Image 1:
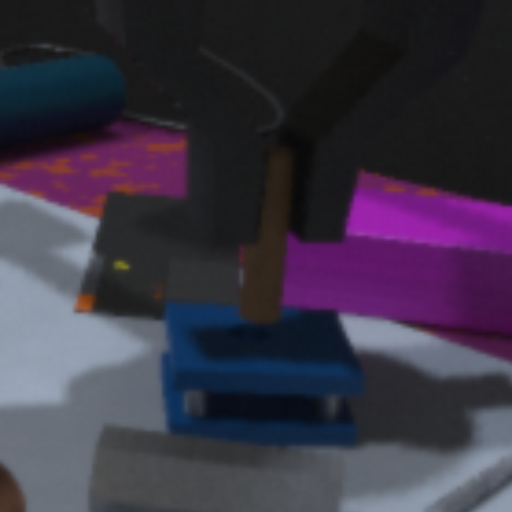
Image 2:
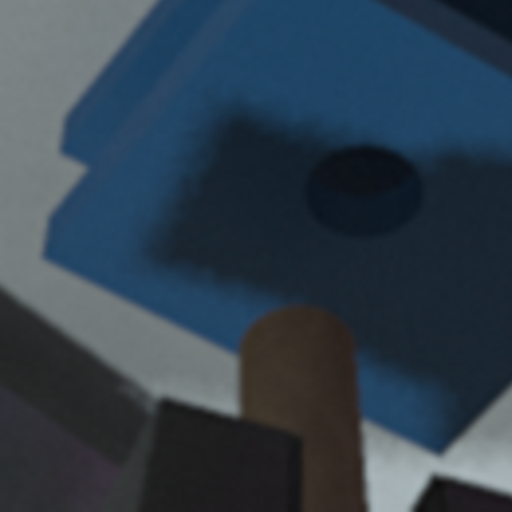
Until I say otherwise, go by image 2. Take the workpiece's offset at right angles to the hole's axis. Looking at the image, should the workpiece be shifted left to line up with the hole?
No

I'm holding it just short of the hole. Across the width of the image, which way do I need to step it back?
To the right.

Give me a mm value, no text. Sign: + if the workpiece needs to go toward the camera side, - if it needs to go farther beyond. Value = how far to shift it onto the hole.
8

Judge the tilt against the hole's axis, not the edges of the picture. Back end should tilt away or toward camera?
away

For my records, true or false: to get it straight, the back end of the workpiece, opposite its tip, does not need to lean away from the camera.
False

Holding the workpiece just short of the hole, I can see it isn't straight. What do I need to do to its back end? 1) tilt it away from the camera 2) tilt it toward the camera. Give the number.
1
